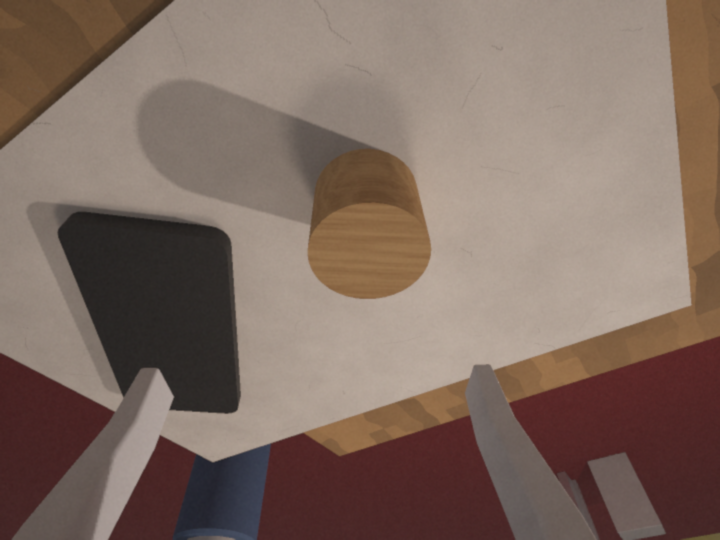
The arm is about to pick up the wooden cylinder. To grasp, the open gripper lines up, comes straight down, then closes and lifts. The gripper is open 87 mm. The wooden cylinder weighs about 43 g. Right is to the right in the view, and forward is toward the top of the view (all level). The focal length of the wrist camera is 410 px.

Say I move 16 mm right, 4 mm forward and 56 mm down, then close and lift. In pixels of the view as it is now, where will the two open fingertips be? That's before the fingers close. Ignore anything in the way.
[255, 250] and [481, 249]

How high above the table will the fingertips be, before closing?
39 mm

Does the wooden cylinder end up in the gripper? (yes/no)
yes

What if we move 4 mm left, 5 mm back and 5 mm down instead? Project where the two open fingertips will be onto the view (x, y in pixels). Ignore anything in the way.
[163, 380] and [449, 376]

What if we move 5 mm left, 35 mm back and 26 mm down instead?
[205, 377] and [427, 374]

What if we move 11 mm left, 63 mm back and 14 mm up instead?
[177, 518] and [417, 513]

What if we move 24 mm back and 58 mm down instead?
[229, 297] and [430, 296]

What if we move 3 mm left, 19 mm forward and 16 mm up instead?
[103, 396] and [485, 392]

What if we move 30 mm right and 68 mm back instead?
[297, 480] and [514, 476]

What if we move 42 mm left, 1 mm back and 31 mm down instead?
[74, 308] and [328, 305]

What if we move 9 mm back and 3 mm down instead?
[180, 391] and [463, 387]
